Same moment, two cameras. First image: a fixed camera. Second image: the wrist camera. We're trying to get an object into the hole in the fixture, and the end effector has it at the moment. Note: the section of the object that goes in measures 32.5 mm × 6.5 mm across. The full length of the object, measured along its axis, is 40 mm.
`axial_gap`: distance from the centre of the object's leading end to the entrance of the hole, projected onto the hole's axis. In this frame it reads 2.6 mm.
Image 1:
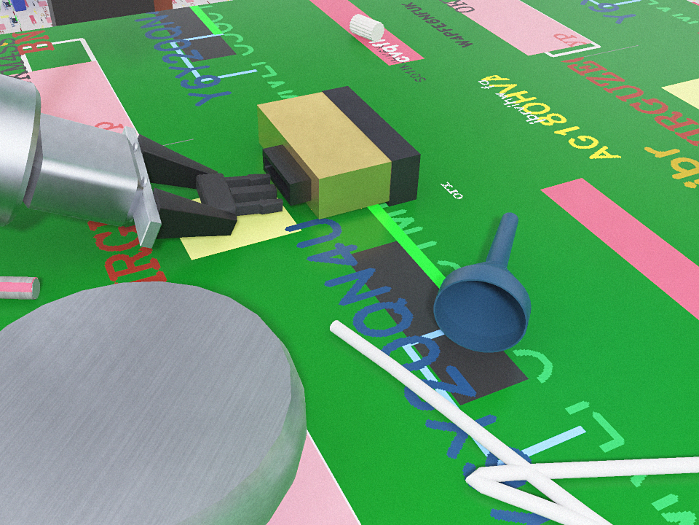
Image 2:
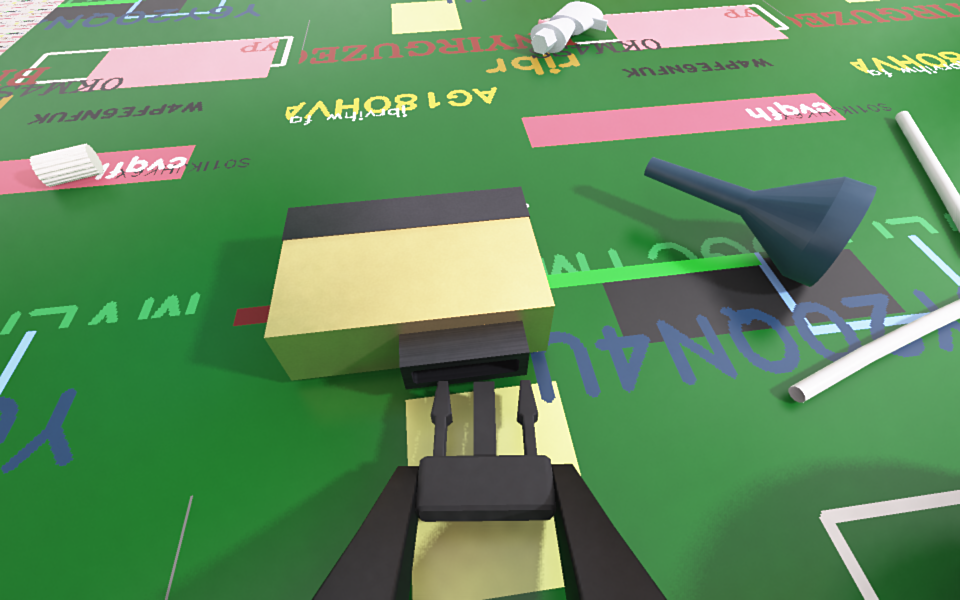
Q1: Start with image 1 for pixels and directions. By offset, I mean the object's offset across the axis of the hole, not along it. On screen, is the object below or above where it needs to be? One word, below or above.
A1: below
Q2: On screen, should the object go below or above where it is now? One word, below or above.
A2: above
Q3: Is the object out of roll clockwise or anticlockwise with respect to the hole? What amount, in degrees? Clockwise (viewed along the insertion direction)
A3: Clockwise, 0.3°
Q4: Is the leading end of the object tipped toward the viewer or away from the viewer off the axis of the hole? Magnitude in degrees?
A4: Toward, 2.9°
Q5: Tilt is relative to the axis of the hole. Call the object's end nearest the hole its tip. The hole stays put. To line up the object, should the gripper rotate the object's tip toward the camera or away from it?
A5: Rotate the tip 2.9° away from the camera.
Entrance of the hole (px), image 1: (276, 176)
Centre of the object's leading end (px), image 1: (275, 192)
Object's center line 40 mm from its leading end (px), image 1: (202, 198)
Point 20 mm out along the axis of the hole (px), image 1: (241, 184)
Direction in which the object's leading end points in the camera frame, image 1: [0.94, -0.12, 0.32]
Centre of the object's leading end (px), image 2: (484, 386)
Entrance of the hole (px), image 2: (466, 371)
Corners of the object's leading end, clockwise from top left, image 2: (437, 381), (530, 379), (529, 391), (439, 392)
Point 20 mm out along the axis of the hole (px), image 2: (473, 431)
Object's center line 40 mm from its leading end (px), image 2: (485, 515)
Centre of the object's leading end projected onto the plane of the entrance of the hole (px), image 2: (483, 379)
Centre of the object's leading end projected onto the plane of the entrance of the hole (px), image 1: (280, 191)
